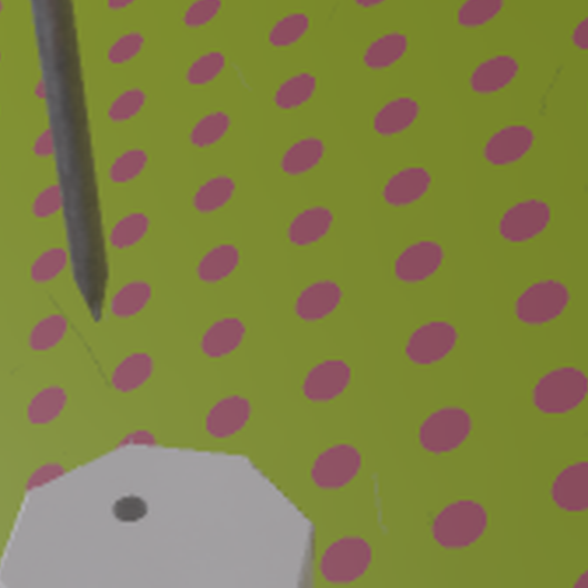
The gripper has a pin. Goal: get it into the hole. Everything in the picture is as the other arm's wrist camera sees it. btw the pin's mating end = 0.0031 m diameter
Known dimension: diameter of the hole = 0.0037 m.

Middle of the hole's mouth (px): (130, 508)
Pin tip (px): (97, 320)
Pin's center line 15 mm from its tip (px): (74, 161)
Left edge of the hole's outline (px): (112, 510)
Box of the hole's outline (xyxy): [112, 496, 148, 521]
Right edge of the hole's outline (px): (148, 506)
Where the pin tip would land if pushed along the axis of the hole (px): (118, 512)
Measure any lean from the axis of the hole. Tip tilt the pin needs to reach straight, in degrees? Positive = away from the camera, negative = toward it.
+6°
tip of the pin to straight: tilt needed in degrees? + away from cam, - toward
+6°
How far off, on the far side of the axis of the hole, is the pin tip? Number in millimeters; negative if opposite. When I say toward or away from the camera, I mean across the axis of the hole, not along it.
0
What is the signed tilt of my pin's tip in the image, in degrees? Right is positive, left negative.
2°
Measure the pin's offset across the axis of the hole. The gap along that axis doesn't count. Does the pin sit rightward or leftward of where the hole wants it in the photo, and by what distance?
Leftward, 1 mm
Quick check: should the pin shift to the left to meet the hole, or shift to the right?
It should shift to the right.
